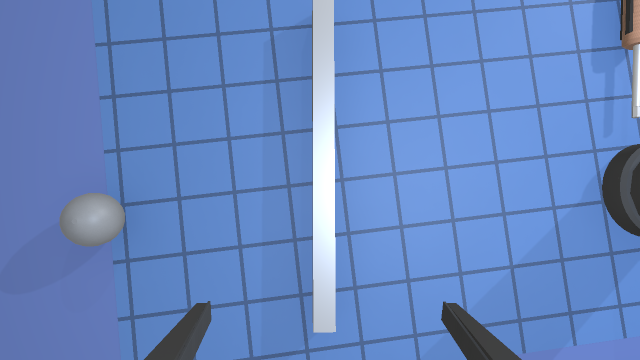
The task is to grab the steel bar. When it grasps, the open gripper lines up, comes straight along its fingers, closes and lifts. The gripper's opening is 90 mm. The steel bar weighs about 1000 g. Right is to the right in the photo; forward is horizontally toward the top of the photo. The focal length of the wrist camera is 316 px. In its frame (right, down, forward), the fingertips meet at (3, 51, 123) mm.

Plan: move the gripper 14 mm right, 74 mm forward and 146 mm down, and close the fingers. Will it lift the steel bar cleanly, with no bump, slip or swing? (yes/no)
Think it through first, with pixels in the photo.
Open fingertips: (279, 161) and (382, 163)
Their height above the table: 15 mm
Way in: clear.
The fingers overlap it by 13 mm from their tips.
Width at the pads: 18 mm
Once gripped, the pads press on it head-on.
Weight: about 1000 g
Center of mass: (323, 161)
The pads can hold that.
Answer: yes

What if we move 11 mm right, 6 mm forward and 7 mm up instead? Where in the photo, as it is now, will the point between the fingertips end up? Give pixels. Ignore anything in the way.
(360, 299)

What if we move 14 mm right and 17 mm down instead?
(356, 296)

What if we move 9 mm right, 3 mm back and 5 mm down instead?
(349, 314)

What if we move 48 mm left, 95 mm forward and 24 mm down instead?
(223, 89)

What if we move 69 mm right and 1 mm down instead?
(498, 306)

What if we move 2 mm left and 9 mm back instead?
(322, 334)

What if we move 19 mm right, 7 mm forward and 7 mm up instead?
(381, 298)

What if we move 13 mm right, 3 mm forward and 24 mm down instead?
(352, 285)
